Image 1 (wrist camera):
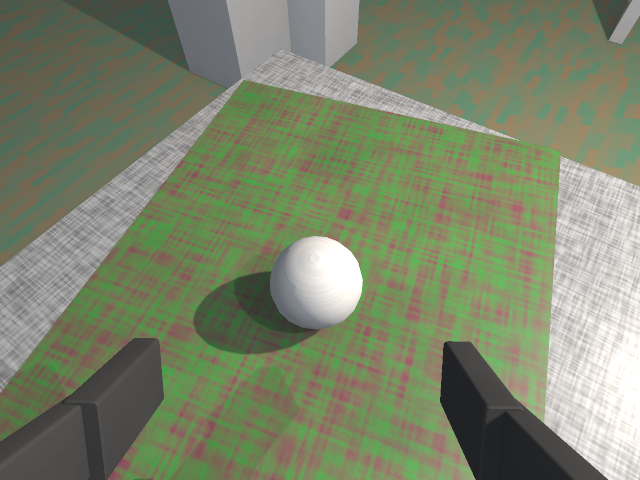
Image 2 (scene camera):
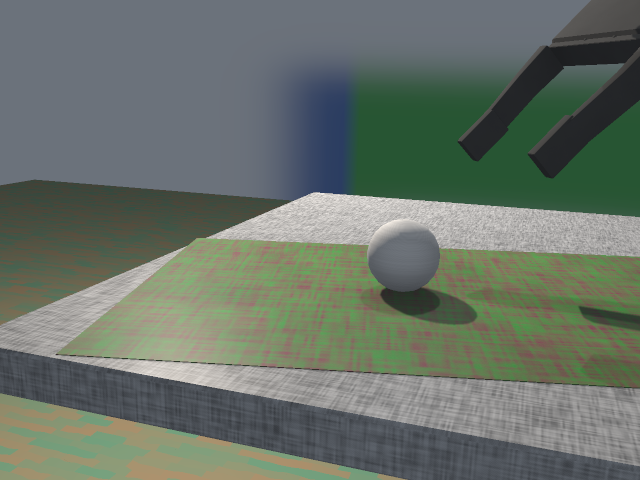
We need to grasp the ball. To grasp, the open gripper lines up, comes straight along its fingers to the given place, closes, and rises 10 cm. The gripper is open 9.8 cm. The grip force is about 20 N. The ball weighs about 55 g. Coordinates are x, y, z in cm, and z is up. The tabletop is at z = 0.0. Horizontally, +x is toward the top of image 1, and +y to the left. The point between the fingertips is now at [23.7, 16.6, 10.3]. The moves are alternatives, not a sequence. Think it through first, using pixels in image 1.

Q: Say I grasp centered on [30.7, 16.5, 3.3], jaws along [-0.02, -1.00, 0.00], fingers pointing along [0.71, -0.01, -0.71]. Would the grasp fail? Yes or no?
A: Open fingertips: [230, 285] and [395, 286]
Their height above the table: 3.3 cm
Way in: clear.
The fingers overlap it by 2.1 cm from their tips.
Width at the pads: 5.2 cm
Once gripped, the pads press on it about 15° from head-on.
Weight: about 55 g
Center of mass: [316, 282]
The pads can hold that.
Answer: No

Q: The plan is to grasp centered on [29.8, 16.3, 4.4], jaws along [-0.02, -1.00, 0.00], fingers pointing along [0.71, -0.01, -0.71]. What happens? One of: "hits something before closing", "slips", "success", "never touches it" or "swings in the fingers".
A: Open fingertips: [226, 289] and [402, 291]
Their height above the table: 4.4 cm
Way in: clear.
The fingers overlap it by 0.7 cm from their tips.
They meet a corner or a slope.
That's too steep for friction to hold.
Answer: slips

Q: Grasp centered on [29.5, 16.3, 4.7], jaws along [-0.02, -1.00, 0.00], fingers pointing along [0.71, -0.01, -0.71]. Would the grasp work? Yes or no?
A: Open fingertips: [224, 291] and [404, 293]
Their height above the table: 4.7 cm
Way in: clear.
The fingers overlap it by 0.2 cm from their tips.
They meet a corner or a slope.
That's too steep for friction to hold.
Answer: No
